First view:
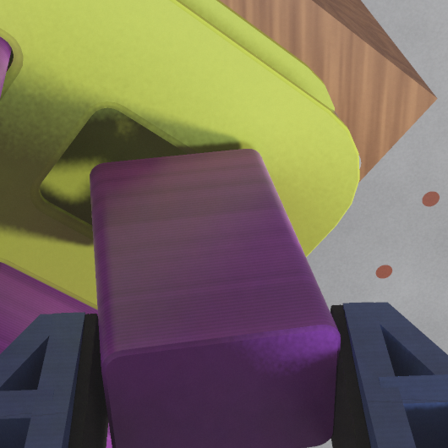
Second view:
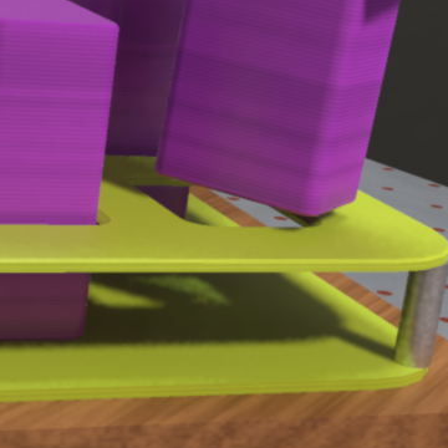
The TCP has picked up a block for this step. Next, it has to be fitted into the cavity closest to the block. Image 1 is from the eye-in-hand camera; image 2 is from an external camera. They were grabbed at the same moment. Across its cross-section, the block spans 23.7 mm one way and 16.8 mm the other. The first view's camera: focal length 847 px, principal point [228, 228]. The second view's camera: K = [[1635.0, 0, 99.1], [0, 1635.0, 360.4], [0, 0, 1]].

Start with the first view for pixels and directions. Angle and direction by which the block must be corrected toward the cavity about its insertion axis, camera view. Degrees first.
40° clockwise
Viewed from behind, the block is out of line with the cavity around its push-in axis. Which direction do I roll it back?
Clockwise
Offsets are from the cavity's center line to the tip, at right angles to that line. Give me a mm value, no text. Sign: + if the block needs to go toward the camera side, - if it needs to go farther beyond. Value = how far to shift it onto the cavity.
0.9
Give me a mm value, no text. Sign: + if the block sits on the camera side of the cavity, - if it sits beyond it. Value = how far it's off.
-0.9
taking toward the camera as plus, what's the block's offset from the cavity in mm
-0.9 mm
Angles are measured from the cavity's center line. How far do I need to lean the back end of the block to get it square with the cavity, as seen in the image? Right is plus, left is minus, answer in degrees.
-3°
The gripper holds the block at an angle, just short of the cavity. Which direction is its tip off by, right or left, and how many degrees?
Left, 3 degrees
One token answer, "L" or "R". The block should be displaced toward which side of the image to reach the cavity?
L
